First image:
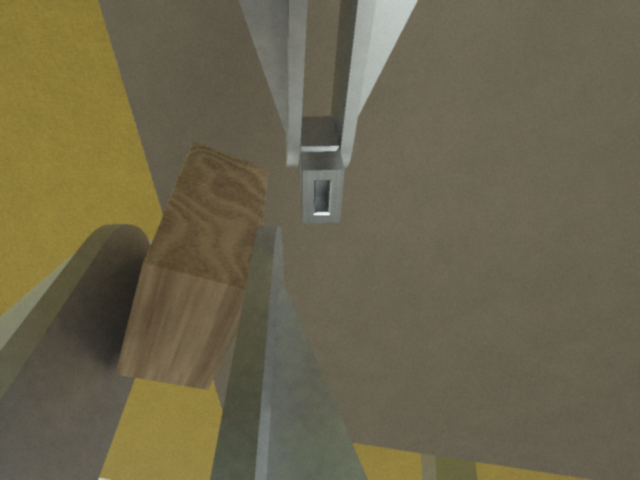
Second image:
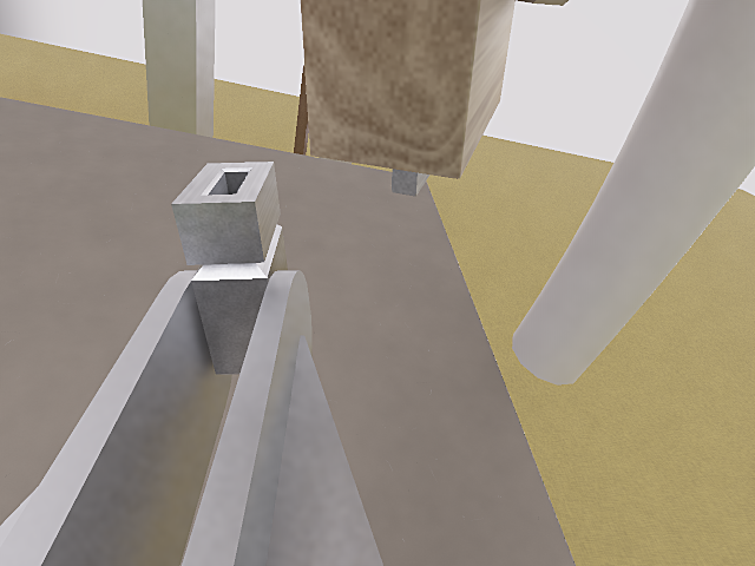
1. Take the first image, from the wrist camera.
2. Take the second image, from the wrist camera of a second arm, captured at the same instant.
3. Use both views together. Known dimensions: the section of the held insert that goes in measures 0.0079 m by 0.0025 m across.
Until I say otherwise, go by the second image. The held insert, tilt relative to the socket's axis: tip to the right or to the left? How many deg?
0°
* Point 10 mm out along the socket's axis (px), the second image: (210, 81)
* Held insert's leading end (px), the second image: (414, 179)
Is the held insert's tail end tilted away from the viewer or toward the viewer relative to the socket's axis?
Toward
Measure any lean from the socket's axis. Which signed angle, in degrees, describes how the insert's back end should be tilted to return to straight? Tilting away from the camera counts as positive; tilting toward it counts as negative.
+7°
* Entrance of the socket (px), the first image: (322, 198)
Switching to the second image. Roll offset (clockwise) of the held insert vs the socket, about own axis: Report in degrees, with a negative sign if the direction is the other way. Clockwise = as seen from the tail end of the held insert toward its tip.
24
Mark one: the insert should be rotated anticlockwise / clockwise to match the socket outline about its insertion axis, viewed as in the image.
anticlockwise
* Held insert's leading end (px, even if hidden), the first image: (218, 190)
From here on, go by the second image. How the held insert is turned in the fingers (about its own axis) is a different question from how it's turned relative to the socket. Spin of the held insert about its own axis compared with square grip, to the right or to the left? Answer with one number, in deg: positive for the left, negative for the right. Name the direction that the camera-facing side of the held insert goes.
24
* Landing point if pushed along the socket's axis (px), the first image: (218, 188)
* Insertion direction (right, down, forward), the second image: [0.01, 0.85, 0.52]
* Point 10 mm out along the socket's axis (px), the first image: (327, 231)
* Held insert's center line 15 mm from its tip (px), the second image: (425, 15)
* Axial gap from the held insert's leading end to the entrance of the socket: 0.6 mm
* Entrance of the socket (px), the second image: (228, 180)
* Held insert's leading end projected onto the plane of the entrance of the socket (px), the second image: (414, 184)
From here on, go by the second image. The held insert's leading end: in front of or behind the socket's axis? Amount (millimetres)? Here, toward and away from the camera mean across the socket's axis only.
In front, 4.5 mm
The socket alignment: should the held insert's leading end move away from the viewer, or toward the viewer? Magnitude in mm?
Away, 4.5 mm
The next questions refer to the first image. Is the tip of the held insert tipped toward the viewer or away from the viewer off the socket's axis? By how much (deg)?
Away, 7°
